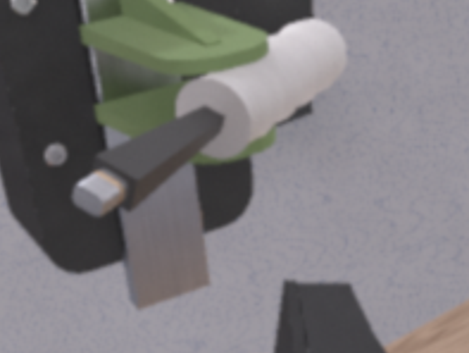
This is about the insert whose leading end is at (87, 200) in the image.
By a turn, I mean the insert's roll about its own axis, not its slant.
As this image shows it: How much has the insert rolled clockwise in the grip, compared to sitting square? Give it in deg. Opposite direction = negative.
24.9

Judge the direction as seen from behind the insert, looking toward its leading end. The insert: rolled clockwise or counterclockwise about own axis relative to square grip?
Counterclockwise

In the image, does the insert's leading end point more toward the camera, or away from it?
Toward

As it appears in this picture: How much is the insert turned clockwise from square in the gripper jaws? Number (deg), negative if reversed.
24.9

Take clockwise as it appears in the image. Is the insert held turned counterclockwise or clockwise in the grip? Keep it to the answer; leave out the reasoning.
Clockwise
